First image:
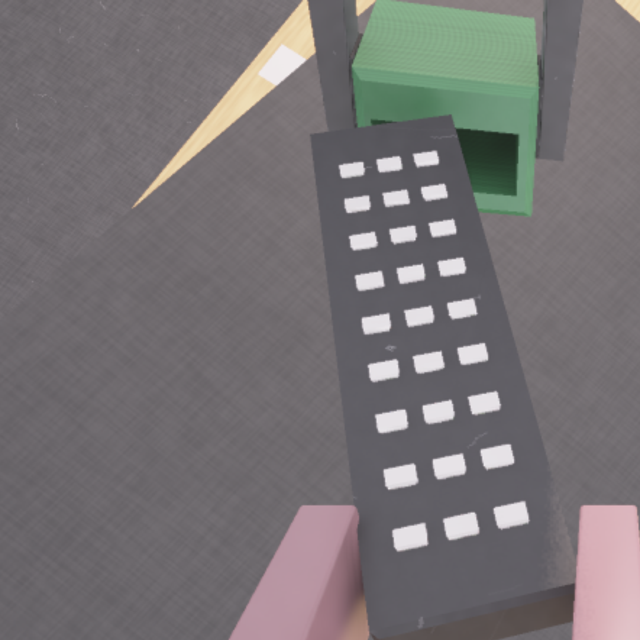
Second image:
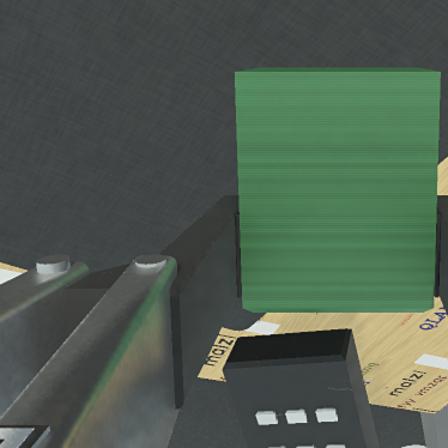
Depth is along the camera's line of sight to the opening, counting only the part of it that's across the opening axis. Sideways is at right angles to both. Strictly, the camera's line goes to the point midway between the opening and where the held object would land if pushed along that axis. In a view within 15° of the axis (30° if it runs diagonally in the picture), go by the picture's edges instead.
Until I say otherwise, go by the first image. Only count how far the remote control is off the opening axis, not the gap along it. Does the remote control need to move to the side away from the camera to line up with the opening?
Yes
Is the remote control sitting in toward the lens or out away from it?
in
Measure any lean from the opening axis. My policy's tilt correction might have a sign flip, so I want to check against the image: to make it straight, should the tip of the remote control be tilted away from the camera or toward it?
The tip should be tilted away from the camera.
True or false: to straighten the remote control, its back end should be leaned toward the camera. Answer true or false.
true
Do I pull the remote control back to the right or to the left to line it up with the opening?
right
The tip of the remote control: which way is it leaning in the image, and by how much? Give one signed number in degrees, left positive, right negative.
13°
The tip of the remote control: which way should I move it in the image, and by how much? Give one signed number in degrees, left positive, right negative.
-13°
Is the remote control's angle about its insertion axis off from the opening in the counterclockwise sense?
Yes.
